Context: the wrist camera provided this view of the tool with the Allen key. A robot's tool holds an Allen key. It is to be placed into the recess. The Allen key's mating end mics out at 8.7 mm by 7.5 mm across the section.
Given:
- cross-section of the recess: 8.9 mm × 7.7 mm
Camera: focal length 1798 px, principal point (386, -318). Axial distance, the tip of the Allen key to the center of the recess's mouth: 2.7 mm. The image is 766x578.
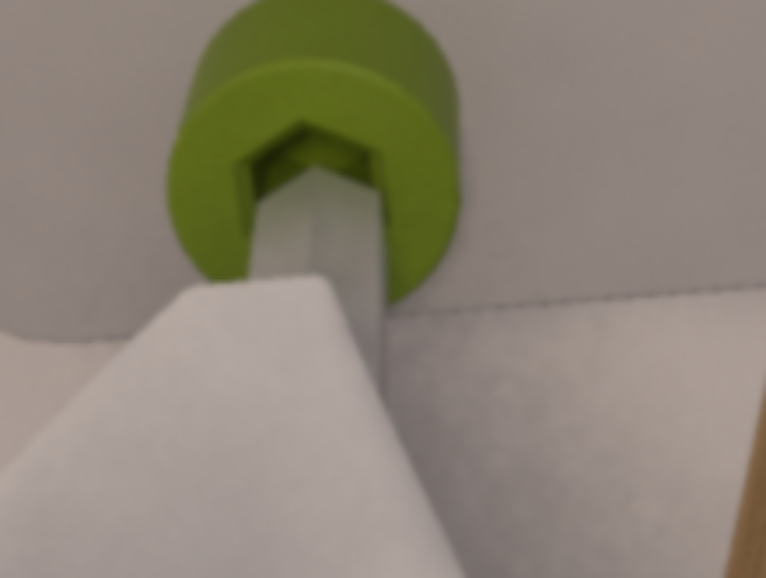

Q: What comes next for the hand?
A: Swing the Allen key's back end 2° to the left, pivoting on its leading end. Move the Allen key 1 mm to the left. Then slide it straight in.
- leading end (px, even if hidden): (322, 224)
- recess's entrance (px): (312, 197)
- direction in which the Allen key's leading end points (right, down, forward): [0.00, -0.25, 0.97]
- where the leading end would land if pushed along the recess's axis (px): (325, 201)
